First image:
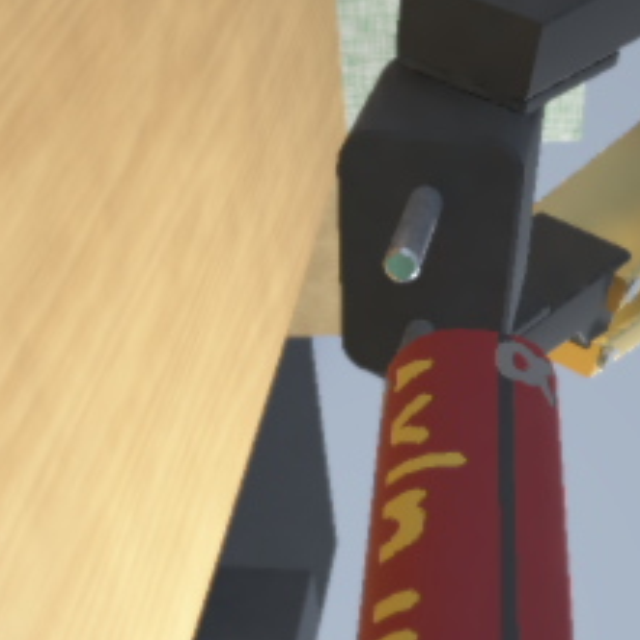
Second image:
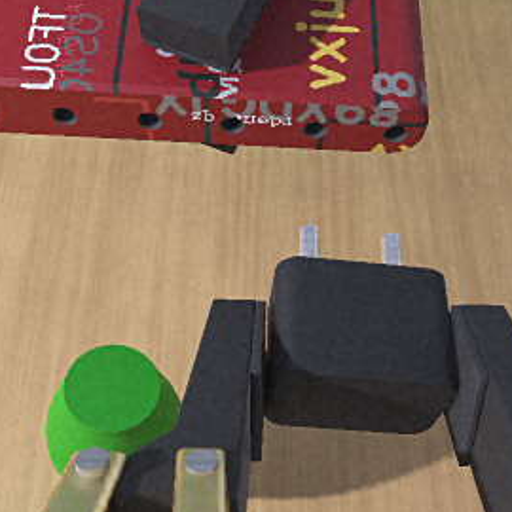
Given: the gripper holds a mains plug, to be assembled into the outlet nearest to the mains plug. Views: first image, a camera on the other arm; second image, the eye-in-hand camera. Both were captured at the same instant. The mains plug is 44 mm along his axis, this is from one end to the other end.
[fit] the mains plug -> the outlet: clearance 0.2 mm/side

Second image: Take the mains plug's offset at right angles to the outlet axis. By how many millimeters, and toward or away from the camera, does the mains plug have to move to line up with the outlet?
6.9 mm toward the camera.
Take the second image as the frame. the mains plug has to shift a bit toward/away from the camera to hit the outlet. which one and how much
toward, 6.9 mm
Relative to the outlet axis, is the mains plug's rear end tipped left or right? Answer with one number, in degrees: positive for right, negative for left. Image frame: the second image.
0.5
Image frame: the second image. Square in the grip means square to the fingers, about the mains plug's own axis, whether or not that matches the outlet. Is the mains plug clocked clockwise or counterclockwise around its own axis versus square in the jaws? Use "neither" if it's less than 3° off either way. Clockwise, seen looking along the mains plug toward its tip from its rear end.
clockwise
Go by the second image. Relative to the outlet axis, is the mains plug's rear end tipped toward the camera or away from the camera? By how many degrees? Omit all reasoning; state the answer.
toward, 8.2°
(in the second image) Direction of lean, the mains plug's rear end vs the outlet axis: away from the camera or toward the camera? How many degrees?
toward, 8.2°
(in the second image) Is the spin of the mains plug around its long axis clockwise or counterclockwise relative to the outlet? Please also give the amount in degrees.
clockwise, 3.2°
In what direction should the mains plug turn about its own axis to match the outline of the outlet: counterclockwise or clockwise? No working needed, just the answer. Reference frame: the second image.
counterclockwise
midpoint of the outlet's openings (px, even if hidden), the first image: (451, 452)
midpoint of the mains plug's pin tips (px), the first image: (399, 337)
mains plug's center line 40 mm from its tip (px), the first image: (451, 194)
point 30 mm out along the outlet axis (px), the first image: (457, 306)
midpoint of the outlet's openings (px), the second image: (355, 132)
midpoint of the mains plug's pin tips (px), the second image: (350, 233)
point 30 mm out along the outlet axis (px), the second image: (359, 242)
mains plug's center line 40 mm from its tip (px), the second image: (356, 387)
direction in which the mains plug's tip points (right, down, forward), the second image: [0.02, -0.85, 0.52]
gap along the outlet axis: 23.1 mm
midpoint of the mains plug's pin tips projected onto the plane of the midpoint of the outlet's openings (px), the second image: (347, 151)
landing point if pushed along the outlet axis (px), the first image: (388, 452)
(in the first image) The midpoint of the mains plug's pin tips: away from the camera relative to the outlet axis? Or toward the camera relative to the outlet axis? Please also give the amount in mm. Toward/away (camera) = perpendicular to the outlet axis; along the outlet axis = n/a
away, 0.4 mm
